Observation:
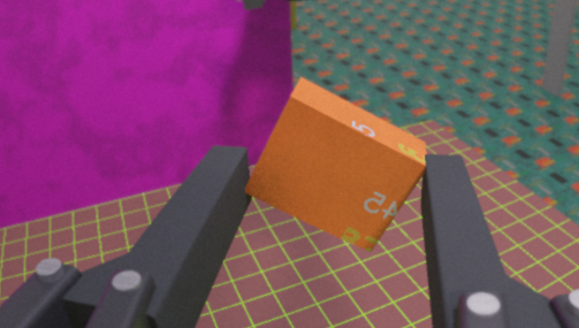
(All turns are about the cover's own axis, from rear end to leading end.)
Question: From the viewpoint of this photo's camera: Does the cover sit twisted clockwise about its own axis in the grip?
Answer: yes
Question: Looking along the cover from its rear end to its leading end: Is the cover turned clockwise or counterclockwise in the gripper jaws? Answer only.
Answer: clockwise
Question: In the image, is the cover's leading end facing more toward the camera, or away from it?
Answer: away
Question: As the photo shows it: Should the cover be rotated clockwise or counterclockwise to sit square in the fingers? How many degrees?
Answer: counterclockwise, 27 degrees
